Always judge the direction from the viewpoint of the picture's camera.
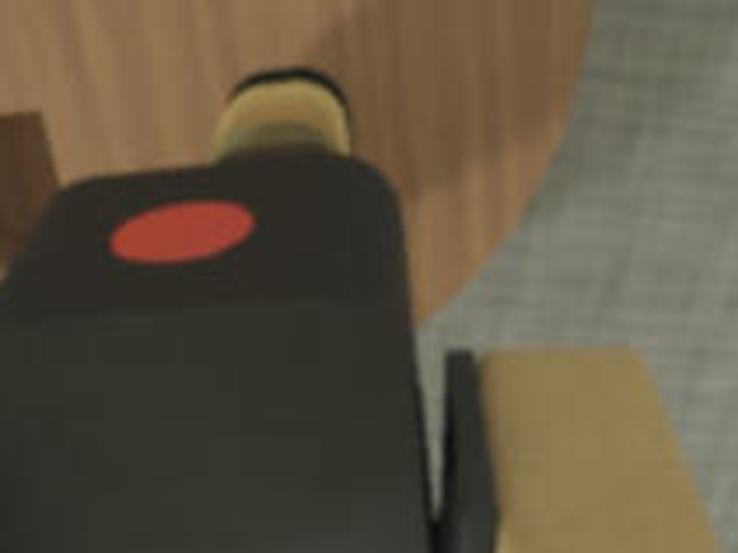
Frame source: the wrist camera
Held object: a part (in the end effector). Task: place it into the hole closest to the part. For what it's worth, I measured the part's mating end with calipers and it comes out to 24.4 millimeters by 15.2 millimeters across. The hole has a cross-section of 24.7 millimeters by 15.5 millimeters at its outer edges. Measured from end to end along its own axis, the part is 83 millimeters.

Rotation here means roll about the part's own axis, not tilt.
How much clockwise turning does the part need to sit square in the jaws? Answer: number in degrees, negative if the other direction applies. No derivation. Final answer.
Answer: +6.7
